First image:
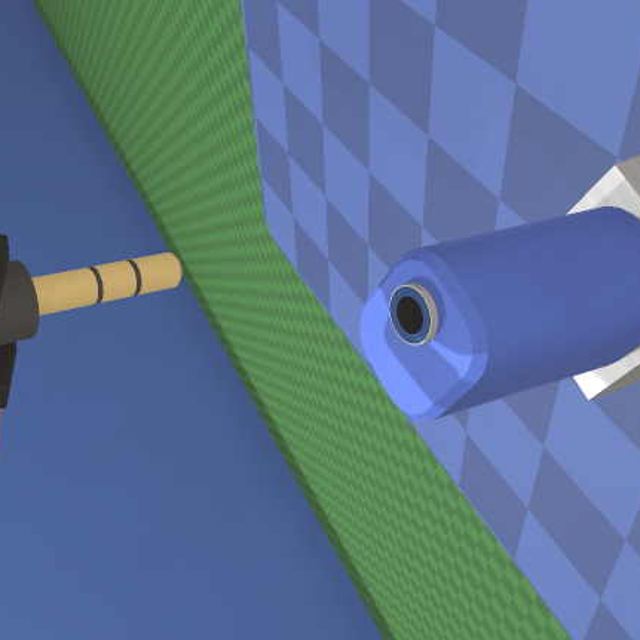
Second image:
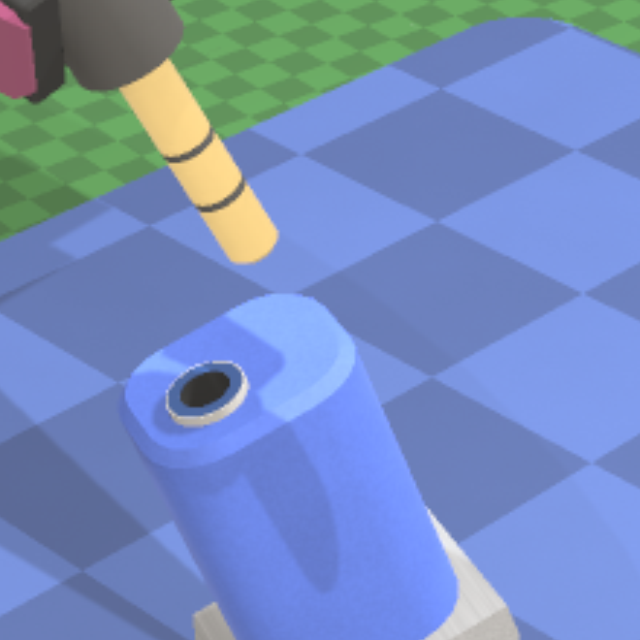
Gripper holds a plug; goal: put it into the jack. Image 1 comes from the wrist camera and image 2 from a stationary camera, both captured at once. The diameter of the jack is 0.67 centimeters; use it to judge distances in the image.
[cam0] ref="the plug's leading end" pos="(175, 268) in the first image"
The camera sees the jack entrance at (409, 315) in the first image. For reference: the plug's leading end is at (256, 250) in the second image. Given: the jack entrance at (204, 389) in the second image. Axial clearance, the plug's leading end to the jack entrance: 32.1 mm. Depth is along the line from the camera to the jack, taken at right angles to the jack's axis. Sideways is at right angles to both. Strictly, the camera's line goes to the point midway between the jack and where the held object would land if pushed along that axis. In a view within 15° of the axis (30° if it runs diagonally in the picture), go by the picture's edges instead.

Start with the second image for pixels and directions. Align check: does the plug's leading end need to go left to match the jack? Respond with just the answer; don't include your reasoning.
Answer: Yes
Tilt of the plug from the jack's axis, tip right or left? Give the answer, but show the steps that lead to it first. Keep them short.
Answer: Tip at (256, 250)
30 mm back along its center line: (129, 51)
If it were straight, that would be at (161, 41)
The difference has a component of 32.4 px left
At about 9.33 px/mm, that's 32.4 / 9.33 = 3.5 mm
Its tail end leans asin(3.5 / 30) = 7° that way, so its tip points right
=> Right
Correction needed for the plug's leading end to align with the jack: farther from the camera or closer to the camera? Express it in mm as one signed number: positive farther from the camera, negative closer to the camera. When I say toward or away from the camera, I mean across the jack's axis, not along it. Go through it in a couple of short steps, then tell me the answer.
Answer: The second image: tip at (256, 250), jack at (204, 389)
The first image: tip at (175, 268), jack at (409, 315)
Let g be the gap along the axis, d the offset away from the second image's camera, and s the offset to the right in the second image
s ≈ 12.7 mm
In the second image it looks 11.7 mm out along the axis: 0.8 g + 0.6 d - 0.01 s = 11.7
In the first image it looks -18.6 mm across the axis (down is positive): 0.96 d + 0.28 s = -18.6
Solving: g = 32.1 mm, d = -23.1 mm
=> 23.1
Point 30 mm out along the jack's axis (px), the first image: (259, 353)
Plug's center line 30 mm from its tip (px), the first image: (22, 299)
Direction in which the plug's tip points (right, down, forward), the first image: [0.87, -0.21, 0.45]
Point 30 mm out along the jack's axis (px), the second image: (116, 209)
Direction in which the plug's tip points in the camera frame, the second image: [0.37, 0.69, 0.62]
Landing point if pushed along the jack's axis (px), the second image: (347, 448)
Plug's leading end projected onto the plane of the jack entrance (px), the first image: (324, 237)
